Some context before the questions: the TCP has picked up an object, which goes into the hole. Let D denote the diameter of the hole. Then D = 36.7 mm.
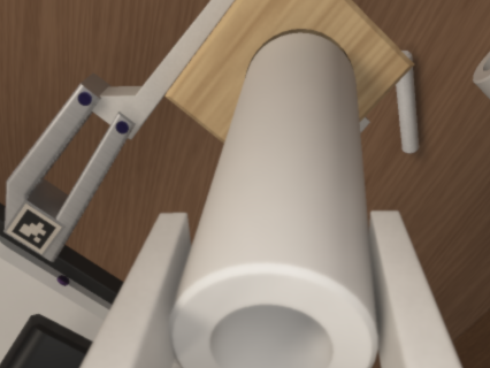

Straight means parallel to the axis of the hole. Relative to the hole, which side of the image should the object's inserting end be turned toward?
Left
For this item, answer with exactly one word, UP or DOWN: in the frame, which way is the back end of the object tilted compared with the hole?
DOWN
